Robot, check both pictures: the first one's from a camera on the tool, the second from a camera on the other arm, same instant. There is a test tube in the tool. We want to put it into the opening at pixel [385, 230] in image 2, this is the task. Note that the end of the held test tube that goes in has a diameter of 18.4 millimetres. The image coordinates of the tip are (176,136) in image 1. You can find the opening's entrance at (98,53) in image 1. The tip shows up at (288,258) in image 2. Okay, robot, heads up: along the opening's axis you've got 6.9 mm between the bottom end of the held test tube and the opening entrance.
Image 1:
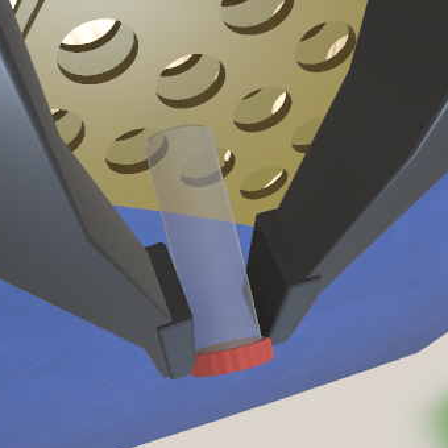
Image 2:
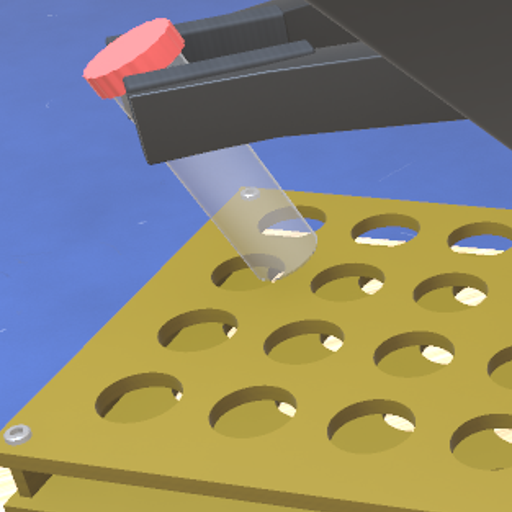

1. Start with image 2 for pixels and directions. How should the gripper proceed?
Swing the test tube's back end 24.1 degrees right, pivoting on its tip. Shift the test tube 26.3 mm right and 20.9 mm away from the camera. Then slide it straight in.
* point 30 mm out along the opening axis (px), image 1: (132,132)
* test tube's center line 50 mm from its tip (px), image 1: (220,311)
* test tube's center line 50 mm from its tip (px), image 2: (167,101)
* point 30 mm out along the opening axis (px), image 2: (372,130)
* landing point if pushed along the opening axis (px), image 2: (293,281)
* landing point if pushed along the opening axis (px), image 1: (169,120)
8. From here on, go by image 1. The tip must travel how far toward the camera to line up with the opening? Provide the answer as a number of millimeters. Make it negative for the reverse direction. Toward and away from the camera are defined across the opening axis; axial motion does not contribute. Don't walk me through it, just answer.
32.4
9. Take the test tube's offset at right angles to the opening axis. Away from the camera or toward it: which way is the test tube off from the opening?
away
